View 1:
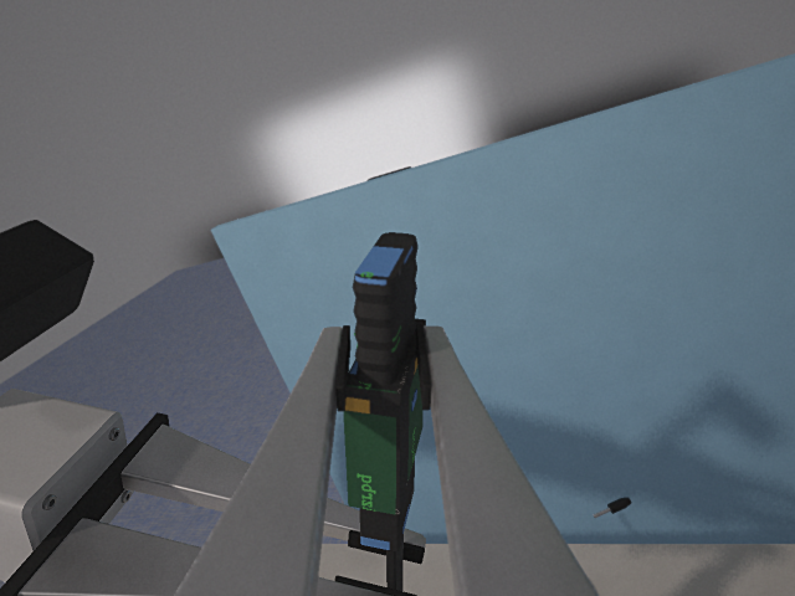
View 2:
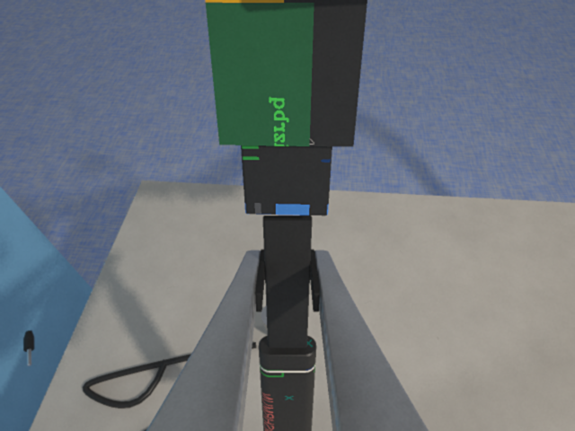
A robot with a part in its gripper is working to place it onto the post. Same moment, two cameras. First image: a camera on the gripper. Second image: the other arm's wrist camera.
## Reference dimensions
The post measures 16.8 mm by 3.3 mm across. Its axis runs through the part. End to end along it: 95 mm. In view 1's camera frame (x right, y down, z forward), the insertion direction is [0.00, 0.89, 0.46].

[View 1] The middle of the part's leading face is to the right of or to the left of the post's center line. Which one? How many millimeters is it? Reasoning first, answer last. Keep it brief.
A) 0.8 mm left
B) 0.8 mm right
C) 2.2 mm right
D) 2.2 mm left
Leading end at (388, 515), post at (395, 529)
Gap along the axis ≈ 6.2 mm
Pushed straight on, it lands at (388, 528)
Its miss has a component of 6.5 px left
Scale that way ≈ 2.95 px/mm
Offset = 6.5 / 2.95 = 2.2 mm
So: D

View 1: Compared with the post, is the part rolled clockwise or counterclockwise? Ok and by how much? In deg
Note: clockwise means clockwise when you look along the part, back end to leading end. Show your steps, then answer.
Across its leading end, its midline runs from (370, 512) to (407, 519)
Matched to the post, that would run from (370, 512) to (407, 518)
So it's rolled about 2° clockwise
So: 2° clockwise

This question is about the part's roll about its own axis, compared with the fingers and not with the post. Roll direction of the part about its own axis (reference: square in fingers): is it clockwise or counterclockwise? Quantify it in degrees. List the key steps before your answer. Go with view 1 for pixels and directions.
Across its leading end, its midline runs from (370, 512) to (407, 519)
Square in the fingers, that would run from (370, 516) to (407, 515)
So it's rolled about 14° clockwise
So: 14° clockwise

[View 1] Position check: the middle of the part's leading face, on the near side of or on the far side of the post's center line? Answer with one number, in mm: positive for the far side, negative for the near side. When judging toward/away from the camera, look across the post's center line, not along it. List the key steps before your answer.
View 1: leading end at (388, 515), post at (395, 529)
View 2: leading end at (287, 205), post at (287, 217)
Let g be the gap along the axis, d the offset away from view 1's camera, and s the offset to the right in view 1
s ≈ -2.2 mm
In view 1 it looks 4.3 mm out along the axis: 0.63 g + 0.78 d + 0.01 s = 4.3
In view 2 it looks 4.1 mm out along the axis: 0.85 g - 0.1 d + 0.52 s = 4.1
Solving: g = 6.2 mm, d = 0.5 mm
So: 0.5
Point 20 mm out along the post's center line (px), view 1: (395, 487)
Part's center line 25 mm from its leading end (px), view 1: (388, 459)
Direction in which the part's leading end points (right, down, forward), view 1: [0.00, 0.89, 0.46]
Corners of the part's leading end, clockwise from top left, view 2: (249, 195), (326, 196), (328, 216), (244, 214)
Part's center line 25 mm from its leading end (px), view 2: (287, 131)
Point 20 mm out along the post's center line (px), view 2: (287, 163)
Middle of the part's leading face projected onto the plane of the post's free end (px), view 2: (287, 221)
